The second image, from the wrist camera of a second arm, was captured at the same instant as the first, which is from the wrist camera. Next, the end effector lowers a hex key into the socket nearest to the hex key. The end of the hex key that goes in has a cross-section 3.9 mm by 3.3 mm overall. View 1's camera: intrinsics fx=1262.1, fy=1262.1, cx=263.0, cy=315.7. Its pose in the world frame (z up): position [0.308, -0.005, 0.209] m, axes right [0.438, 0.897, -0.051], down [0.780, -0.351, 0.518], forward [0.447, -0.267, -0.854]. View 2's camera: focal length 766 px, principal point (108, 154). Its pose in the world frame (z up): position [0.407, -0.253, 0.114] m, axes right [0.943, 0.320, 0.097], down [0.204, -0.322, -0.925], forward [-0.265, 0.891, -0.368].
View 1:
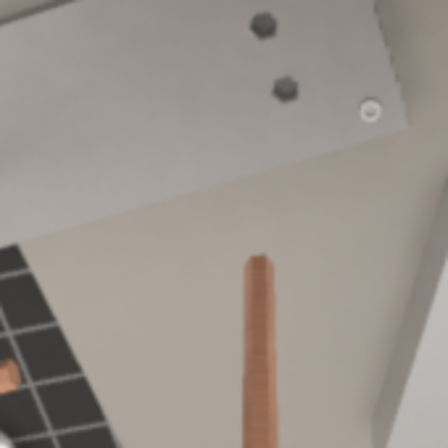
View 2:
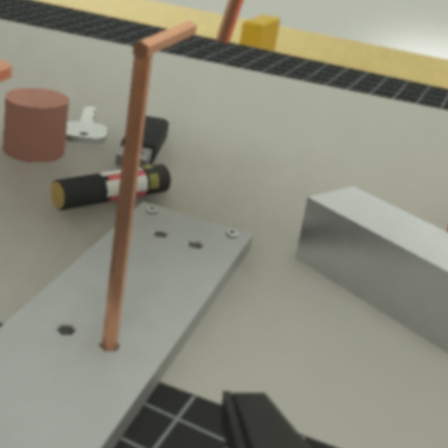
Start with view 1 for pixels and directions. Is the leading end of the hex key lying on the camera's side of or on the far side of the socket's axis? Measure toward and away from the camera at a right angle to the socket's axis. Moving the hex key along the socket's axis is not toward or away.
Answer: camera's side

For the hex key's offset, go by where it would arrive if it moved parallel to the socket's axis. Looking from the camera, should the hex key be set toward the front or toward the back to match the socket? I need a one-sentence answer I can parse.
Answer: It should be set toward the back.
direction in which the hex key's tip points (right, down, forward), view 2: [-0.25, 0.87, 0.42]
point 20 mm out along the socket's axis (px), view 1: (281, 136)

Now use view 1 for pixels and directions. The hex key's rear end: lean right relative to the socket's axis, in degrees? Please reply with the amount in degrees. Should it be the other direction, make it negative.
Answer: 4

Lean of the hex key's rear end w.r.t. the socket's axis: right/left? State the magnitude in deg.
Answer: 4° right
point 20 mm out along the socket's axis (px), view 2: (204, 184)
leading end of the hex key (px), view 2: (222, 41)
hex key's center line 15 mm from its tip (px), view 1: (259, 342)
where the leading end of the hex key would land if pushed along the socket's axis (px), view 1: (279, 85)

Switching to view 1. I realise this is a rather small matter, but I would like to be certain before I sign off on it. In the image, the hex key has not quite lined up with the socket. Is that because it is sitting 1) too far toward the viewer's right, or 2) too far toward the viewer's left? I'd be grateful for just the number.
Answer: 2
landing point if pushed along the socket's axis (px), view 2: (190, 244)

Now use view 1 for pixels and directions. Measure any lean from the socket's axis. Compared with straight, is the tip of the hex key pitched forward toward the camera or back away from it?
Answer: The tip is pitched forward toward the camera.

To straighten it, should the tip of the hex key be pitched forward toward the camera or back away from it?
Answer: The tip should be pitched back away from the camera.
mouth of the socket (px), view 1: (285, 90)

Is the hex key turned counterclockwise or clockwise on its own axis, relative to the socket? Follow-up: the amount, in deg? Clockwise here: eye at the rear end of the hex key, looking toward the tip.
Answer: Hard to tell from this view: probably between 39° clockwise and 10° clockwise. A closer look or another angle would help.
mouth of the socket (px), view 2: (195, 244)
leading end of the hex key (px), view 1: (258, 264)
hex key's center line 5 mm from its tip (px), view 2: (228, 24)
